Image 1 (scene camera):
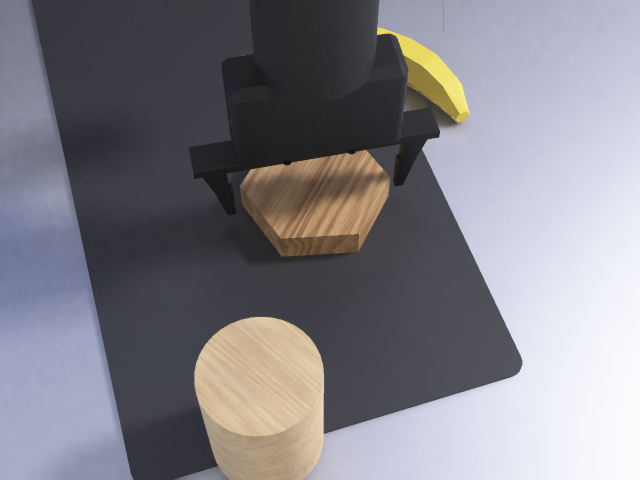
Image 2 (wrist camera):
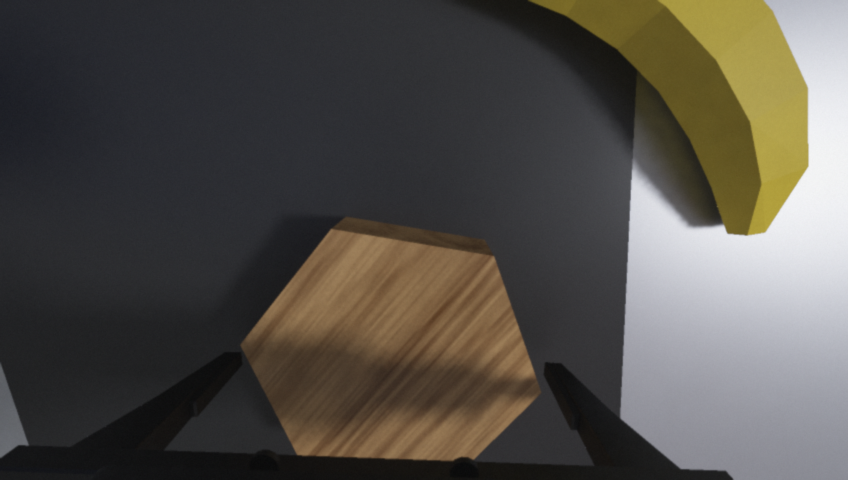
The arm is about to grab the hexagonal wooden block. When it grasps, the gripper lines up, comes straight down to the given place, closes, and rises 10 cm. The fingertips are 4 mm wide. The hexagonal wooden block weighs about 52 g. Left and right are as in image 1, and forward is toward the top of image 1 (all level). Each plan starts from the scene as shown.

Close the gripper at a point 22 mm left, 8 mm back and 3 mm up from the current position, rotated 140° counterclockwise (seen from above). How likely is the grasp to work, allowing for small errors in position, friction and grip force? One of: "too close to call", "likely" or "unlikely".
unlikely

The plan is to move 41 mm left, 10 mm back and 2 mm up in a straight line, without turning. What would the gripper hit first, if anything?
The hexagonal wooden block

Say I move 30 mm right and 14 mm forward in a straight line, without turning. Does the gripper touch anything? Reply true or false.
true
